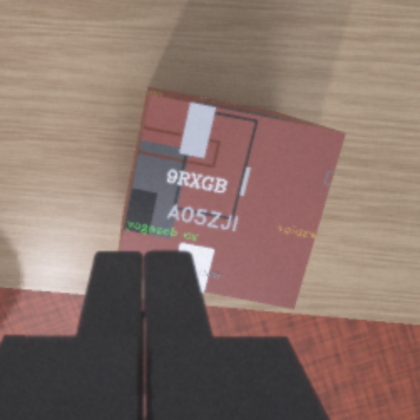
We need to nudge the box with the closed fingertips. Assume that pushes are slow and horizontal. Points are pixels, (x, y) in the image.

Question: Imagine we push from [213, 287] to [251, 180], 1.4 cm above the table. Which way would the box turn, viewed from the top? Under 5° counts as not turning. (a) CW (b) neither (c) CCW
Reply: c
